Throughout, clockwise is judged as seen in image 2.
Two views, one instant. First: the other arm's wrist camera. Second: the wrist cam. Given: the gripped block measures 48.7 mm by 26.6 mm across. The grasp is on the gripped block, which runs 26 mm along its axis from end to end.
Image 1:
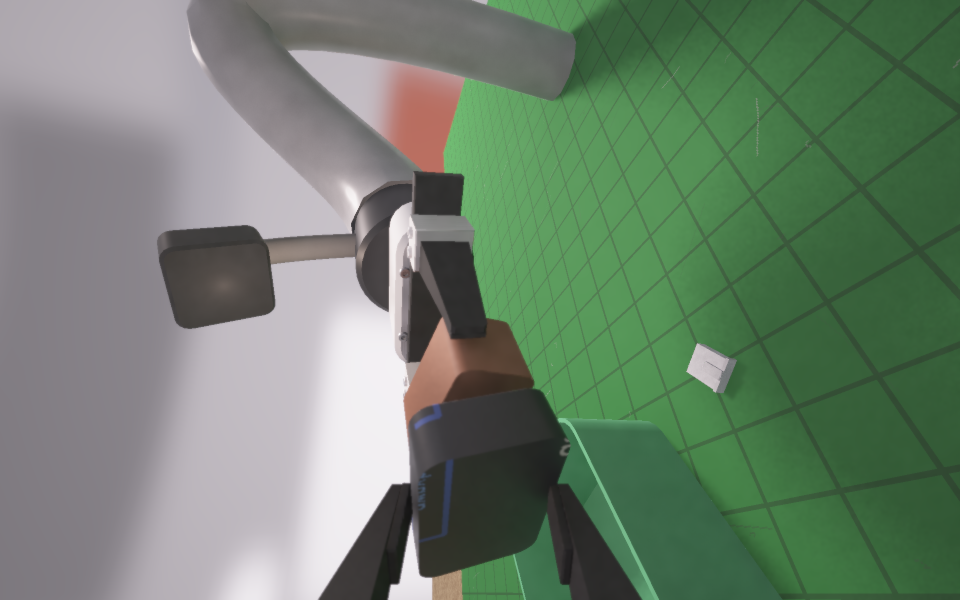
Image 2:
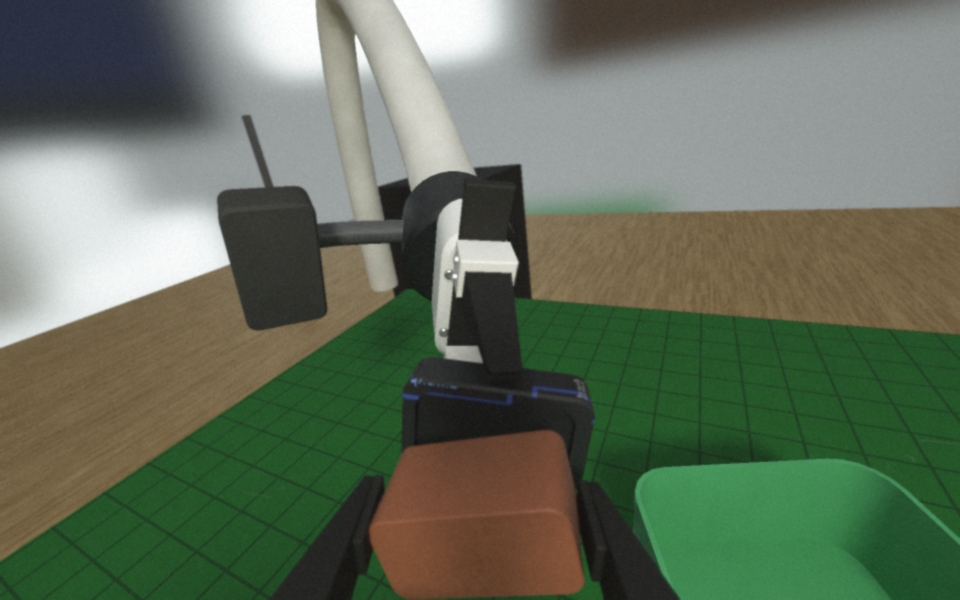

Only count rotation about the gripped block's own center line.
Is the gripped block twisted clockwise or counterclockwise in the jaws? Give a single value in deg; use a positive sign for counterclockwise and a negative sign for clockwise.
16
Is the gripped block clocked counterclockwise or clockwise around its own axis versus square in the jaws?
counterclockwise
